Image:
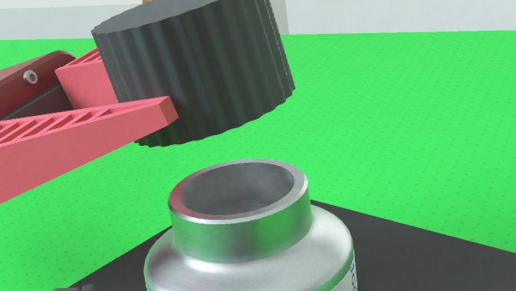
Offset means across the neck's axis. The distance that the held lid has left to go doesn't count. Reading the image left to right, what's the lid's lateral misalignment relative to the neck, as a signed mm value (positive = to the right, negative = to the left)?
-2.9 mm

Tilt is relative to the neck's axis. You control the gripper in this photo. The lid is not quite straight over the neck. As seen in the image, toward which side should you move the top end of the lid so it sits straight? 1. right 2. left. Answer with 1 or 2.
1

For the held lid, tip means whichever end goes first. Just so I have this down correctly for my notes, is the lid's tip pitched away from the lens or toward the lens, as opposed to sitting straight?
Toward

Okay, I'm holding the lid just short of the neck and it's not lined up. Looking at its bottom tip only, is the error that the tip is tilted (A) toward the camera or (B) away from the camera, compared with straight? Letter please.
A

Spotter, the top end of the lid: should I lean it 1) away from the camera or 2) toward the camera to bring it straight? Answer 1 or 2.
2
